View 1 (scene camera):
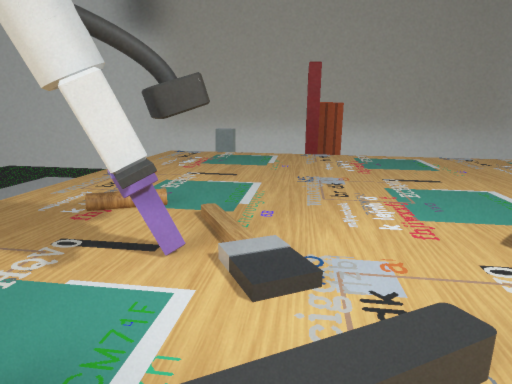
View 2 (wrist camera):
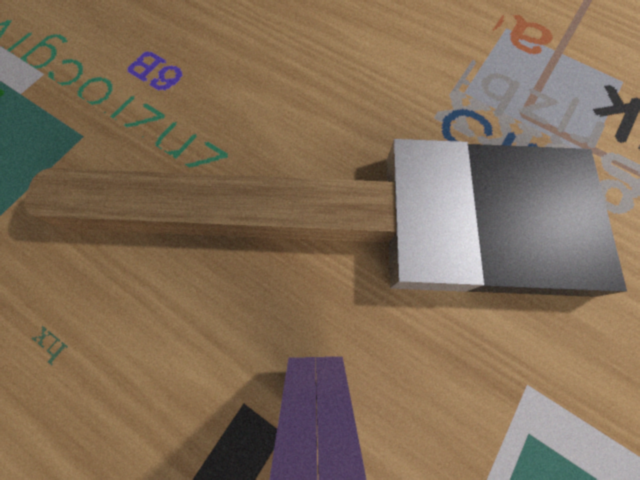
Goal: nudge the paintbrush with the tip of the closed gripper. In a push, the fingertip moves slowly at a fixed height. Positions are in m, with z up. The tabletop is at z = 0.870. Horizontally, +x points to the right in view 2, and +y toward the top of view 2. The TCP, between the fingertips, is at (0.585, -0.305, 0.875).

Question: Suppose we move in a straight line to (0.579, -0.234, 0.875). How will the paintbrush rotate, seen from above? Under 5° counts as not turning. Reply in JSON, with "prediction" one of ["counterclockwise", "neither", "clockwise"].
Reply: {"prediction": "clockwise"}
